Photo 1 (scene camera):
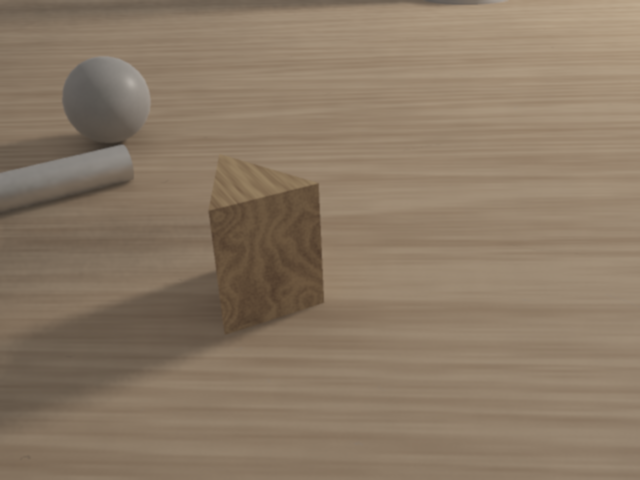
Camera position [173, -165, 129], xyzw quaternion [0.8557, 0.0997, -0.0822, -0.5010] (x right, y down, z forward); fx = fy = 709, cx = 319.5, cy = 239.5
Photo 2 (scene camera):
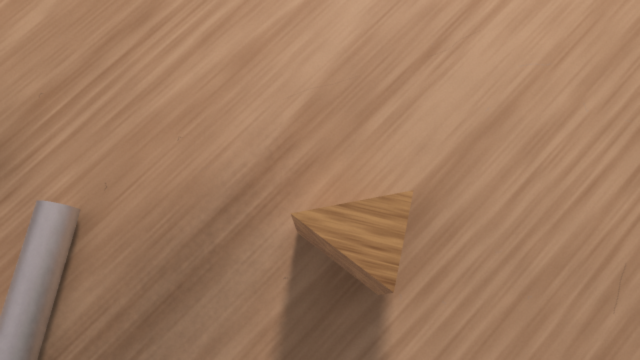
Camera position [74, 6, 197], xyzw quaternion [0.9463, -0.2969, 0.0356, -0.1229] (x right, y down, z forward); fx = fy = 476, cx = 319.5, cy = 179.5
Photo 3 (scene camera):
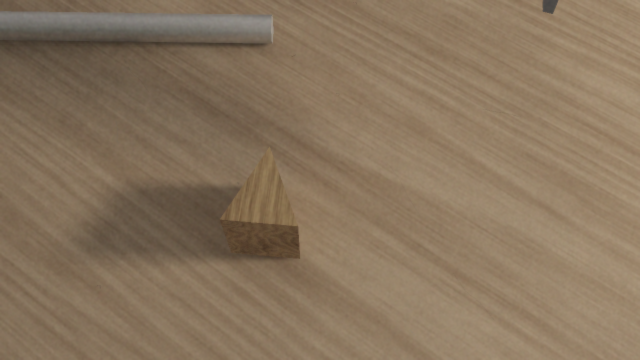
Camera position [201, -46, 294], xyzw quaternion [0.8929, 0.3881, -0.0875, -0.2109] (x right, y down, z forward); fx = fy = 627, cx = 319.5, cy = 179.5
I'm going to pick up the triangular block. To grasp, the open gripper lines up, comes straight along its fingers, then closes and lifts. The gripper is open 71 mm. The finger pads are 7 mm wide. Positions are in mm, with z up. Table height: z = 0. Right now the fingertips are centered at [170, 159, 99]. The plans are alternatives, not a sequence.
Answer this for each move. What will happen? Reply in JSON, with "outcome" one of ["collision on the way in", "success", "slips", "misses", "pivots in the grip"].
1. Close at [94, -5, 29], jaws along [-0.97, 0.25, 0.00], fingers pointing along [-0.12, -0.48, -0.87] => {"outcome": "slips"}
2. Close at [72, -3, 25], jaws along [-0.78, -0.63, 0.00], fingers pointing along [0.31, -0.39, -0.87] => {"outcome": "collision on the way in"}
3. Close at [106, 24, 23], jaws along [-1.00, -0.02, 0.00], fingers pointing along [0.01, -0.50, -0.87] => {"outcome": "success"}
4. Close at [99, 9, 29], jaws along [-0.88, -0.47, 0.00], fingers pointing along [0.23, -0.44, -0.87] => {"outcome": "success"}
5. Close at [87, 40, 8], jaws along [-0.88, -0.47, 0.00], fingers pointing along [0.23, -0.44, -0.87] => {"outcome": "success"}
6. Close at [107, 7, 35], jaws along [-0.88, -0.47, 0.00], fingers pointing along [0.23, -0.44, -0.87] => {"outcome": "success"}
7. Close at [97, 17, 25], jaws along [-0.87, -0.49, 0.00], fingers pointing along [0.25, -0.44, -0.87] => {"outcome": "success"}
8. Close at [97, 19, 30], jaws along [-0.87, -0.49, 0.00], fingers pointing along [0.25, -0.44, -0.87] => {"outcome": "success"}
